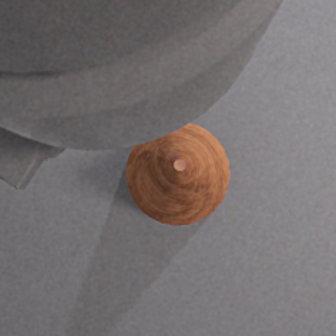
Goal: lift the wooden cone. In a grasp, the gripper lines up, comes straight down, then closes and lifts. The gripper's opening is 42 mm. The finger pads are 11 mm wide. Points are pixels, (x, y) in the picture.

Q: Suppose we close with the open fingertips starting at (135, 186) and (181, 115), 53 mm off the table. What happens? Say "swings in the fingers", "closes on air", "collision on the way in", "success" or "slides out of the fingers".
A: slides out of the fingers
